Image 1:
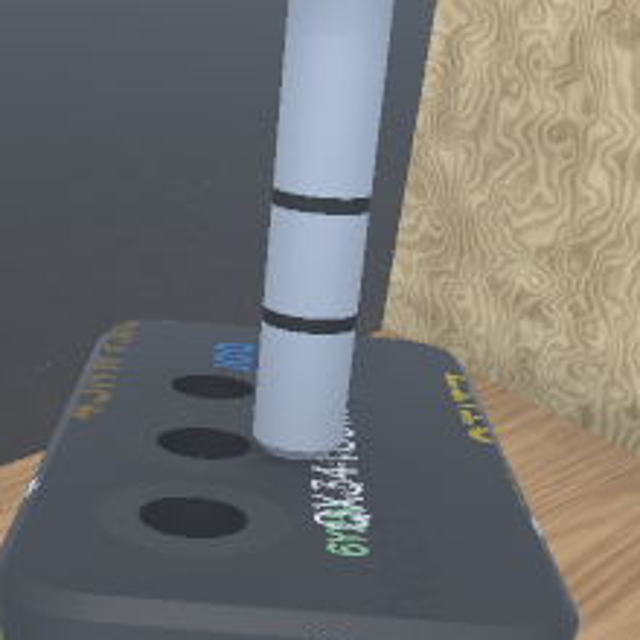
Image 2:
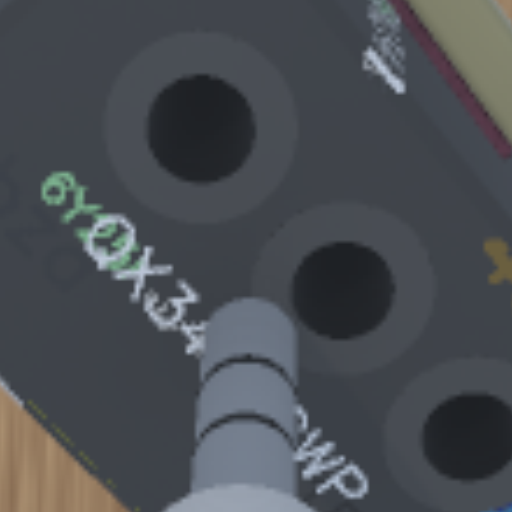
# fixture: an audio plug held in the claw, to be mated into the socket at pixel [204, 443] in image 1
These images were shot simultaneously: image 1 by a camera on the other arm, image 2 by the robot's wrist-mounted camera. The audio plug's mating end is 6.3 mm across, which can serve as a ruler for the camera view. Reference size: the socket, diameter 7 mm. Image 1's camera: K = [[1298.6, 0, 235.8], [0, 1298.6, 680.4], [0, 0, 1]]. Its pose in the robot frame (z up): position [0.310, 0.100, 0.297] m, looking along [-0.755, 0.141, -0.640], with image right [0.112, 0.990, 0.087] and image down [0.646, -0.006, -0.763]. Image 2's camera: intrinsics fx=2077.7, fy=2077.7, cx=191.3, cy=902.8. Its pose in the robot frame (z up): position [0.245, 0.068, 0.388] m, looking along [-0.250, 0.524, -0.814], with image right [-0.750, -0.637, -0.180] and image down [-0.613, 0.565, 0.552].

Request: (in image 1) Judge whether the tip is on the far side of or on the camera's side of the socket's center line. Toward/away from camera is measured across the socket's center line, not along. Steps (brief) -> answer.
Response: Image 1: tip at (296, 449), socket at (204, 443)
Image 2: tip at (249, 336), socket at (342, 291)
Let g be the gap along the axis, d the offset away from image 1's camera, and s the offset to the right in image 1
s ≈ 6.6 mm
In image 1 it looks 0.0 mm out along the axis: 0.95 g + 0.32 d - 0.01 s = 0.0
In image 2 it looks -6.4 mm across the axis (right is positive): 0.6 d - 0.8 s = -6.4
Solving: g = 0.7 mm, d = -1.9 mm
Final answer: Camera's side
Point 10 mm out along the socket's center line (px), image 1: (213, 303)
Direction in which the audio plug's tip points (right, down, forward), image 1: [-0.07, 0.87, 0.48]
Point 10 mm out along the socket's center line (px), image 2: (344, 361)
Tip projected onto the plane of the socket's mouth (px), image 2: (250, 331)
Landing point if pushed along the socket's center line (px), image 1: (295, 459)
